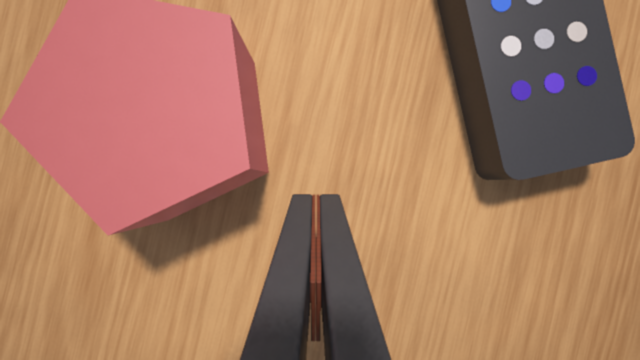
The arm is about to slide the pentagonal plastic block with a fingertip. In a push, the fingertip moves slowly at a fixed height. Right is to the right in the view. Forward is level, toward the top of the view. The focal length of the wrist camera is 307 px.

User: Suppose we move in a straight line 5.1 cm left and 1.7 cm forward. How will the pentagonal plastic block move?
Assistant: It slides, and turns clockwise by about 15° (seen from above).
